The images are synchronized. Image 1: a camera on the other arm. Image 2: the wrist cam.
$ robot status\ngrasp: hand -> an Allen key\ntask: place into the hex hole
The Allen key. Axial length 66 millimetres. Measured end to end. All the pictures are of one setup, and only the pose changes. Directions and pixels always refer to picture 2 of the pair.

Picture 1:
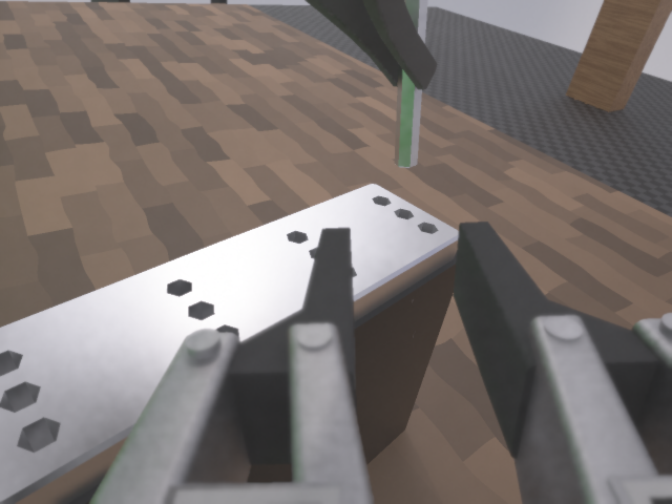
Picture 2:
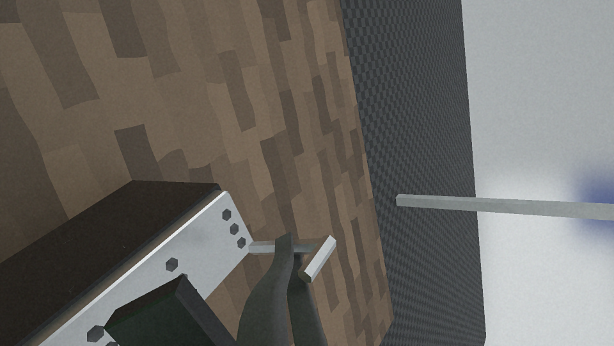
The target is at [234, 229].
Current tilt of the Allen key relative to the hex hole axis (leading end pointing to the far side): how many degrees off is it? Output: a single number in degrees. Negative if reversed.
8.2
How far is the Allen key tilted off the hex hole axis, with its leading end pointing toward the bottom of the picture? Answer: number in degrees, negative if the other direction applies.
8.1
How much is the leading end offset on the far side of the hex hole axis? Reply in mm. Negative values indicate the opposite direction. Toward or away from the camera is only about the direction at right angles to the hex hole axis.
-5.2
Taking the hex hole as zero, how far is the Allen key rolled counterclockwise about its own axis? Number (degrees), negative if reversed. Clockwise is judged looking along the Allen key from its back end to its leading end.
-0.3
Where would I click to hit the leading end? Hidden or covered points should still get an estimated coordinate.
[252, 248]
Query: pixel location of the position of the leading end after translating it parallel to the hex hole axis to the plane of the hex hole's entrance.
[225, 242]
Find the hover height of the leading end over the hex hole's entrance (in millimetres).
26.9 mm

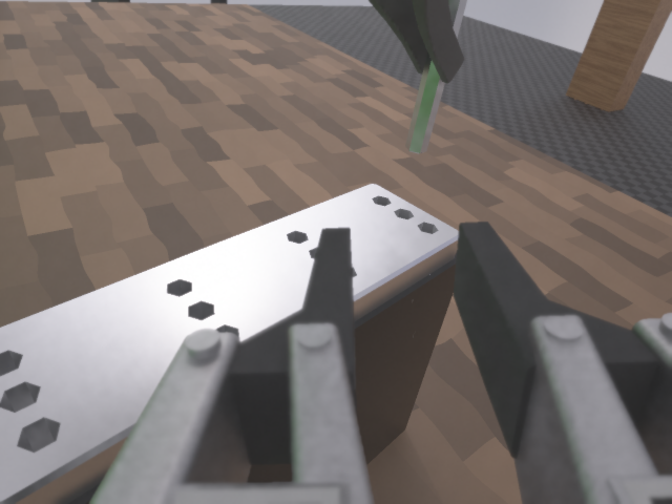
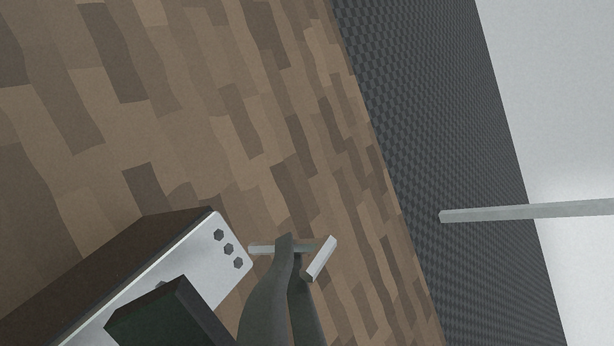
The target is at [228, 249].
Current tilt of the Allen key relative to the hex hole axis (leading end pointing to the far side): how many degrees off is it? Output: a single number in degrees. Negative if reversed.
-1.7
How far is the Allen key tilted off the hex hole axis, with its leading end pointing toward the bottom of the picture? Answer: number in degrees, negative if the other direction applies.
1.5
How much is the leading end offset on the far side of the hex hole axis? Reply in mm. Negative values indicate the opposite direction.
-1.2
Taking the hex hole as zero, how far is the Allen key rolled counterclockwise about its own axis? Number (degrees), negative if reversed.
0.0
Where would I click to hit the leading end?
[252, 248]
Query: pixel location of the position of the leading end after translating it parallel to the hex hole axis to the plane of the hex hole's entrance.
[227, 248]
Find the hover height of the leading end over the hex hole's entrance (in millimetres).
28.9 mm
